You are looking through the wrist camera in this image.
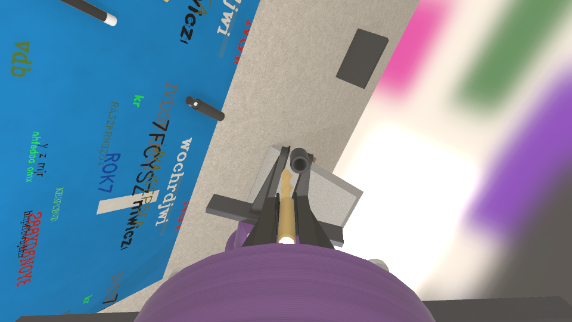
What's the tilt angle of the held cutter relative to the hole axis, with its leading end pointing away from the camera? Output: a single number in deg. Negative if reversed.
-1

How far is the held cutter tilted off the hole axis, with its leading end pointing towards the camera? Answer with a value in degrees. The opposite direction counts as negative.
1

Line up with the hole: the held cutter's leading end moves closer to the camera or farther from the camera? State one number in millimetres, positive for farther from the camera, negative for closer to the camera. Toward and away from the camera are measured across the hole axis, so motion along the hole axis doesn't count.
-4

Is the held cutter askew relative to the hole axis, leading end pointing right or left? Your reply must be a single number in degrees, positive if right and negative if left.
0
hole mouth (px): (299, 164)
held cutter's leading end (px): (287, 172)
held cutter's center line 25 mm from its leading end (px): (287, 191)
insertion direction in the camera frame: [0.01, -0.30, 0.95]
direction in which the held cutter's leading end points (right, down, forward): [0.01, -0.32, 0.95]
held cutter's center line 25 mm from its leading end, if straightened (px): (287, 190)
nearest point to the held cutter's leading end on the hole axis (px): (300, 166)
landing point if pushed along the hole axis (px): (287, 171)
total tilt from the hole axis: 1°
